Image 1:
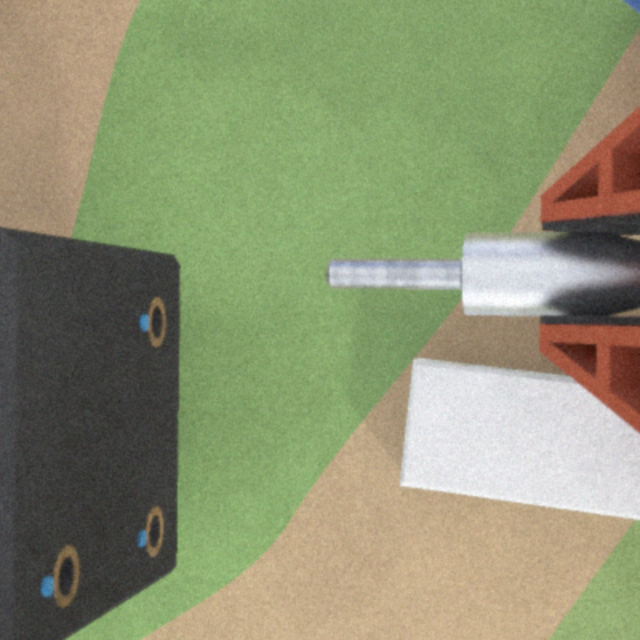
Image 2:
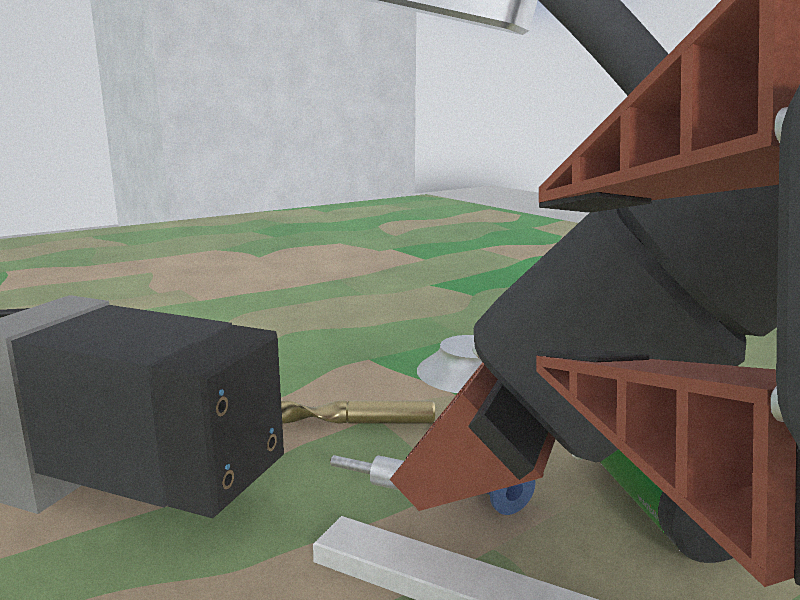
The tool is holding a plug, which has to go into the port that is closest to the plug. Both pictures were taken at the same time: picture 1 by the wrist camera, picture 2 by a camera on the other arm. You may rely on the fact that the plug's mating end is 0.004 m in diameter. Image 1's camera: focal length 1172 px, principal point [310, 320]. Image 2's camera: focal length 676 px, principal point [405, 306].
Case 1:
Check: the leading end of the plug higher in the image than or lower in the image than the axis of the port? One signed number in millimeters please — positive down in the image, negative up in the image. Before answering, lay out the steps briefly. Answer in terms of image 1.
Tip at [328, 273], port at [156, 322]
Gap along the axis ≈ 21.3 mm
Pushed straight in, it lands at [173, 272]
Its miss has a component of 49.5 px up in the image
Scale that way ≈ 7.56 px/mm
Offset = 49.5 / 7.56 = 6.5 mm
Answer: -6.5
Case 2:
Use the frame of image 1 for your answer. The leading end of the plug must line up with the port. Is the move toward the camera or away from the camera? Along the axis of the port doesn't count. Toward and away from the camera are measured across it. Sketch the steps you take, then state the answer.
Image 1: tip at [328, 273], port at [156, 322]
Image 2: tip at [331, 460], port at [271, 442]
Let g be the gap along the axis, d the offset away from image 1's camera, and s the offset downward in image 1
s ≈ -6.6 mm
In image 1 it looks 22.2 mm out along the axis: 0.94 g + 0.34 d + 0.01 s = 22.2
In image 2 it looks 1.7 mm across the axis (down is positive): 0.83 d + 0.56 s = 1.7
Solving: g = 21.3 mm, d = 6.5 mm
Answer: toward
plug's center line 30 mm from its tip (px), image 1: [562, 274]
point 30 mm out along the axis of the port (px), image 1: [385, 325]
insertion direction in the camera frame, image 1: [-0.98, -0.01, 0.22]
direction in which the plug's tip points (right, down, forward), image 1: [-0.98, -0.01, 0.22]
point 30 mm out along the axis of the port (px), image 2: [344, 458]
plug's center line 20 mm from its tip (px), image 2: [380, 471]
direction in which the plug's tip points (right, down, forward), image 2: [-0.93, -0.12, 0.35]
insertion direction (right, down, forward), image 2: [-0.93, -0.12, 0.35]
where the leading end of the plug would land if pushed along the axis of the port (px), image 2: [282, 449]
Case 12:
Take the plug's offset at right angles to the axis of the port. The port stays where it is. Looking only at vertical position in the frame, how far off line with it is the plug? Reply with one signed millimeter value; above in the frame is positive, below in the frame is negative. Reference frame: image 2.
-1.7 mm
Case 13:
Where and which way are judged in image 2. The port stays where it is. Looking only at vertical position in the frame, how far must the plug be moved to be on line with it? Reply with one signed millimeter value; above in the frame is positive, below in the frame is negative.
+1.7 mm
